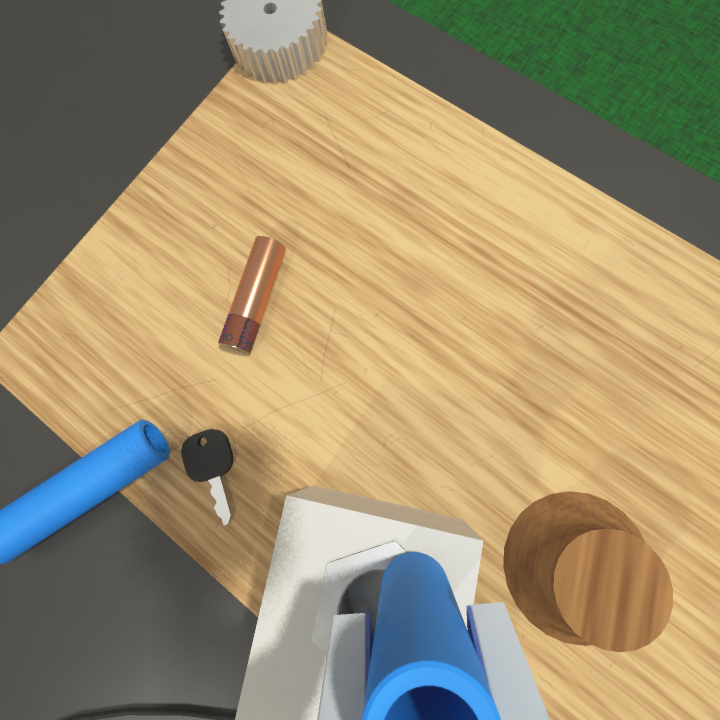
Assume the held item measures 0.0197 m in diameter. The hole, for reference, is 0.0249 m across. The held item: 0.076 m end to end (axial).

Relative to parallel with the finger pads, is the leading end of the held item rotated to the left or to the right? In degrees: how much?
0°
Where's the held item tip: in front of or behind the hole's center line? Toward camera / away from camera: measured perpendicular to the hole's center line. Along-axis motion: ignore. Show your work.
Leading end at (415, 587), hole at (380, 616)
Gap along the axis ≈ 1.7 mm
Pushed straight in, it lands at (414, 585)
Its miss has a component of 32.8 px toward the viewer
Scale that way ≈ 3.66 px/mm
Offset = 32.8 / 3.66 = 9.0 mm
Answer: in front
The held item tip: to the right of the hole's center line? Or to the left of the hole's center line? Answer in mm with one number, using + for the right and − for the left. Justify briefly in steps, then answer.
Leading end at (415, 587), hole at (380, 616)
Gap along the axis ≈ 1.7 mm
Pushed straight in, it lands at (414, 585)
Its miss has a component of 33.7 px to the right
Scale that way ≈ 3.41 px/mm
Offset = 33.7 / 3.41 = 9.9 mm
Answer: 9.9
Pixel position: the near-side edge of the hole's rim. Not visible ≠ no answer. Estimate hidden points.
(381, 571)
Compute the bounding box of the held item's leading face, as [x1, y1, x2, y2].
[381, 552, 449, 623]
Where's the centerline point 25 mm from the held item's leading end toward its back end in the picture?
(418, 616)
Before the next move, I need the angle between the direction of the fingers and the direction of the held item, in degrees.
38
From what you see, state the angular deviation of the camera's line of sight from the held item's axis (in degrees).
15
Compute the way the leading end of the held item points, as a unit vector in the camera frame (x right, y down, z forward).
[0.08, 0.19, 0.98]
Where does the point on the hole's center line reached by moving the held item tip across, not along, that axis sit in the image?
(380, 618)
